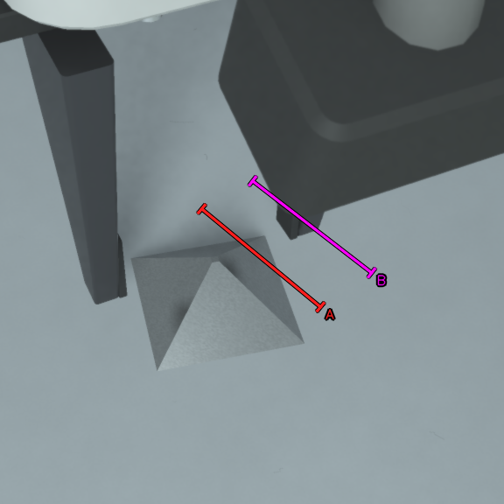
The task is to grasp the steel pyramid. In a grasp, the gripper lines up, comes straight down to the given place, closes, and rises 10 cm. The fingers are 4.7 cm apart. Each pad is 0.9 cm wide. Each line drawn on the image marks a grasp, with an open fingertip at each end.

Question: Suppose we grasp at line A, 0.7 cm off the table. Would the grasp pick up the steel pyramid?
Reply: No.
